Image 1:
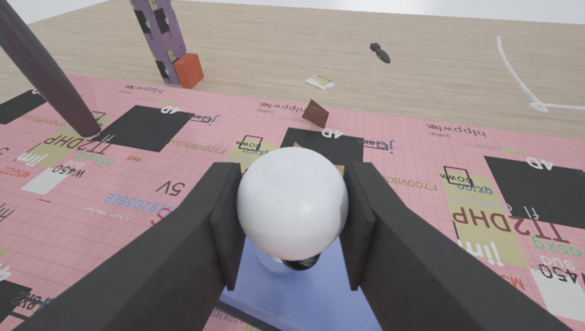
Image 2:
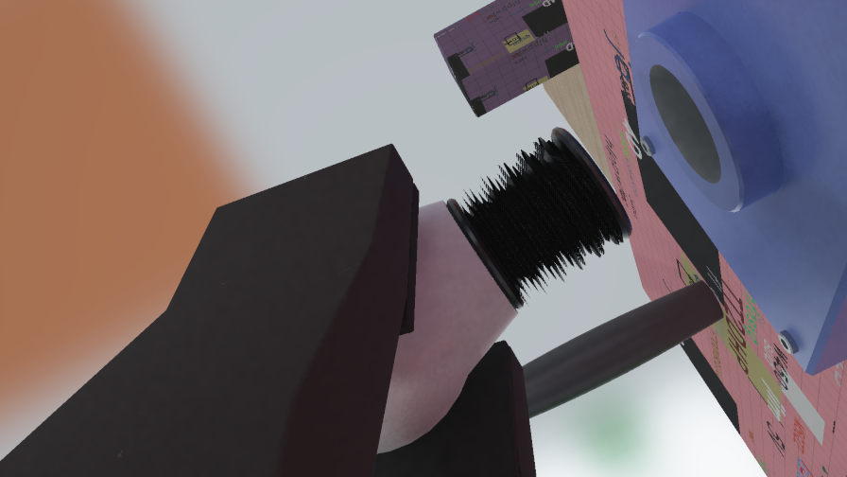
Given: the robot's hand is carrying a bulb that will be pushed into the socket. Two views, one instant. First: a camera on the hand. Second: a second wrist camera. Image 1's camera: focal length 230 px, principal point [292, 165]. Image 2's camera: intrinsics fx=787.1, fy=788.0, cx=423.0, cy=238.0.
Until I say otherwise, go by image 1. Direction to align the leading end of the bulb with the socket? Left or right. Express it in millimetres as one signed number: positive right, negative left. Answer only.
-6.6
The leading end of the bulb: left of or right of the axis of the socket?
Right
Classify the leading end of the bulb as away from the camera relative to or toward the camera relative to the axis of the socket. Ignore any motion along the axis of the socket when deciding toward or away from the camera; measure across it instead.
Toward
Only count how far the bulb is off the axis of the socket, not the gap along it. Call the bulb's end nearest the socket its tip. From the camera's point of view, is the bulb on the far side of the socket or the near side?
The near side
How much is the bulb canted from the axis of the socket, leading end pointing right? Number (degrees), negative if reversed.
+5
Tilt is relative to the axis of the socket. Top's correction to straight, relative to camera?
4° away from the camera.
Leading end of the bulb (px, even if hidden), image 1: [299, 248]
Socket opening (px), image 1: [284, 242]
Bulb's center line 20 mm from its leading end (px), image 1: [296, 226]
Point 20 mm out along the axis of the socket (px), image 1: [282, 220]
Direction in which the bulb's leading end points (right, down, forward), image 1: [0.08, 0.64, 0.77]
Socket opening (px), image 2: [683, 124]
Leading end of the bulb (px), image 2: [595, 180]
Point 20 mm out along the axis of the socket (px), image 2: [553, 193]
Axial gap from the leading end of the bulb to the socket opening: 15.8 mm
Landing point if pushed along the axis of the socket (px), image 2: [711, 118]
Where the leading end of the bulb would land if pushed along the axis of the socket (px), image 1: [299, 264]
